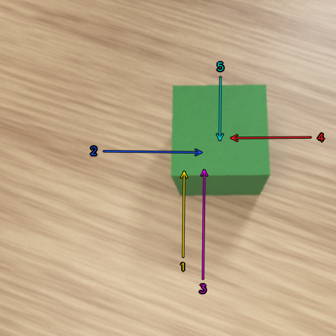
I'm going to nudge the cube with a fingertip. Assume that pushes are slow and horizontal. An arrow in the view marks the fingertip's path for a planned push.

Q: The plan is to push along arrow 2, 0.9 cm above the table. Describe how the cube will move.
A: It slides along with almost no turn.
